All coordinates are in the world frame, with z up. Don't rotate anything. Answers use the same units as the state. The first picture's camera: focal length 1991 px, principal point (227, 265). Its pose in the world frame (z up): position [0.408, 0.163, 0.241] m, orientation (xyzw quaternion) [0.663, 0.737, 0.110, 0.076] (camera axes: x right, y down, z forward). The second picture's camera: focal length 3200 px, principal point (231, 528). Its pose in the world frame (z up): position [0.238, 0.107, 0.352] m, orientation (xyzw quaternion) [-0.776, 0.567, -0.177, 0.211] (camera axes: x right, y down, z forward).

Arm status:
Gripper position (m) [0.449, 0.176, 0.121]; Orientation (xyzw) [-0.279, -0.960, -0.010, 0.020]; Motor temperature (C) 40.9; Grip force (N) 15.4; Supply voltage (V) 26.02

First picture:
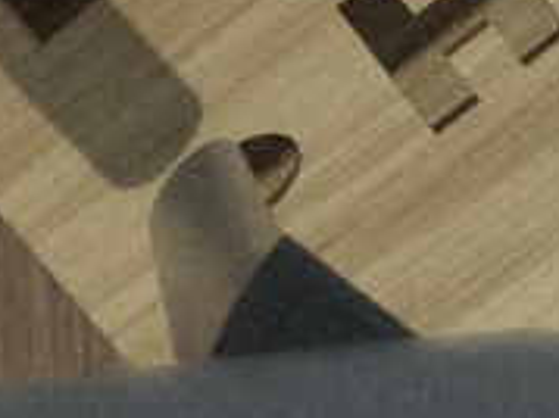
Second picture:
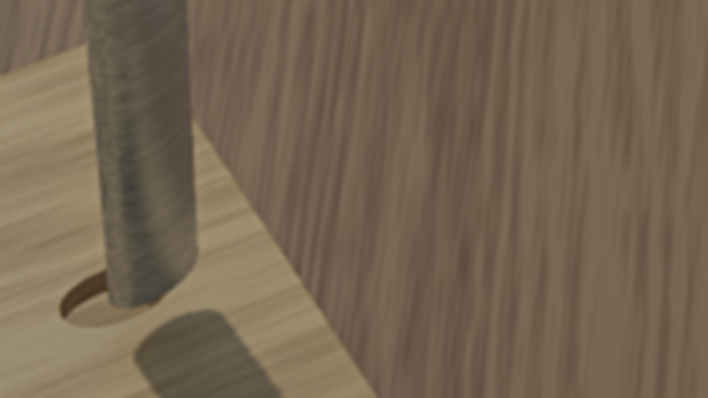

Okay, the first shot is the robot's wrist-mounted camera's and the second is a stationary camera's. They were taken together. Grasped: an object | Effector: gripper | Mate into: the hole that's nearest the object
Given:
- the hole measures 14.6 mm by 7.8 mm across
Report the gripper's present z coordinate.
0.121
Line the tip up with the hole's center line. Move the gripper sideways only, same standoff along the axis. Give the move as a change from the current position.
[0.000, 0.005, 0.000]
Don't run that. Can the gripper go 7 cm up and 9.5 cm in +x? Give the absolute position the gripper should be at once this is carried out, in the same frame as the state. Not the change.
[0.544, 0.176, 0.191]
